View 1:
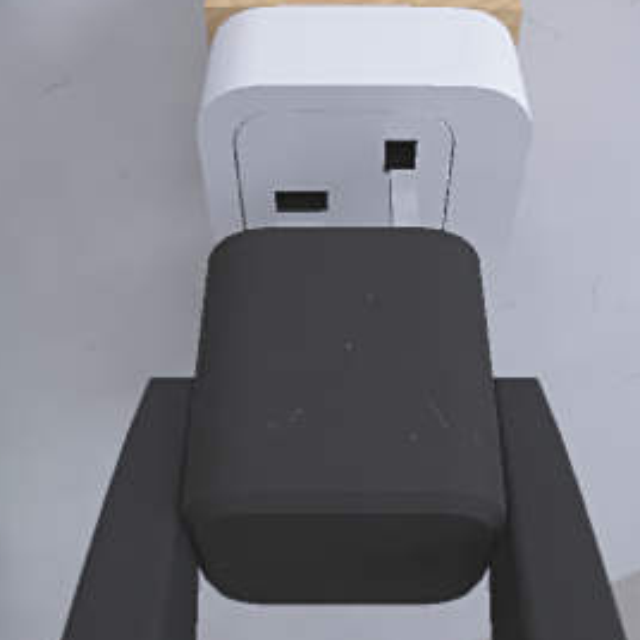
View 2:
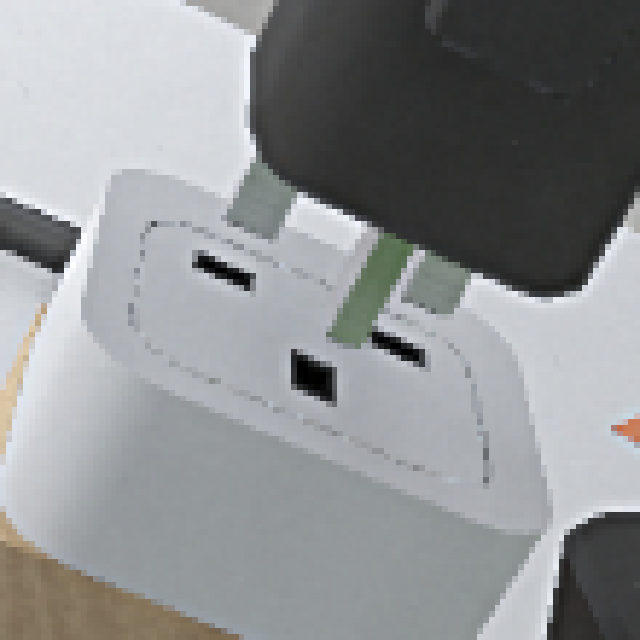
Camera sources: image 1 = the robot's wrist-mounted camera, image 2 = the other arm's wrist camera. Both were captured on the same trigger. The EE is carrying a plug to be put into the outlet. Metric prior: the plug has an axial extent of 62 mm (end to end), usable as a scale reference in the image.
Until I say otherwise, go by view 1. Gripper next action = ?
It's lined up and straight, so push it straight in.
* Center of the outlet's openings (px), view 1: (343, 201)
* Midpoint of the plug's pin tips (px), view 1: (343, 226)
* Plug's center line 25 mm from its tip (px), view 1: (343, 343)
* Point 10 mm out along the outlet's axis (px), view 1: (343, 243)
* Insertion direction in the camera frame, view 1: [0.00, -0.85, 0.52]
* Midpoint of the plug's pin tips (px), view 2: (338, 300)
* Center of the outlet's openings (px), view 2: (313, 346)
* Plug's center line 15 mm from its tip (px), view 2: (400, 183)
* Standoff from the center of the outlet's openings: 6.1 mm
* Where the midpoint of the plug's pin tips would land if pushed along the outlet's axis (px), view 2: (313, 346)
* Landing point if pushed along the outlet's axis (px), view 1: (343, 201)
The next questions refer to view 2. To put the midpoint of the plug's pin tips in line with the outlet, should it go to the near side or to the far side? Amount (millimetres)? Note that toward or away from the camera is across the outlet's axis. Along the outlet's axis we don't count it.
0.0 mm
